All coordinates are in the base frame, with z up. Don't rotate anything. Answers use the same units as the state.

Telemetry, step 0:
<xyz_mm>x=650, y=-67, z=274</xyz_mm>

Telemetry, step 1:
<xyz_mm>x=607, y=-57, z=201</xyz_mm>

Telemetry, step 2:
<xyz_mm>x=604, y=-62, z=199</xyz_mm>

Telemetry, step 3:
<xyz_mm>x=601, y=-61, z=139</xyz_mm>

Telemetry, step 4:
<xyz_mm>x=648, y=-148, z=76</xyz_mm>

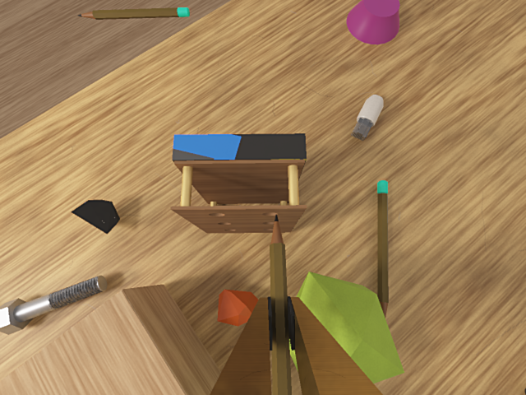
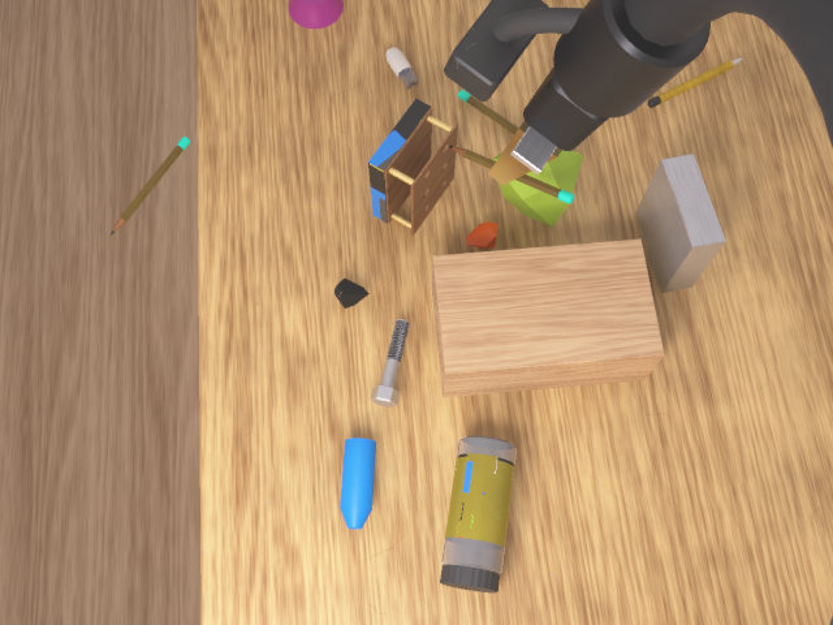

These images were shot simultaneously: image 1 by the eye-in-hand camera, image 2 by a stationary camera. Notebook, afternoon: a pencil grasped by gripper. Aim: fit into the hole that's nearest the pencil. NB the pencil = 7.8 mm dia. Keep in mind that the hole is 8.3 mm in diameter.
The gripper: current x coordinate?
648 mm
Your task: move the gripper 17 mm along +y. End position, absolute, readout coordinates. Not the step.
x=648, y=-131, z=76
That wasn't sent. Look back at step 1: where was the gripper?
x=607, y=-57, z=201
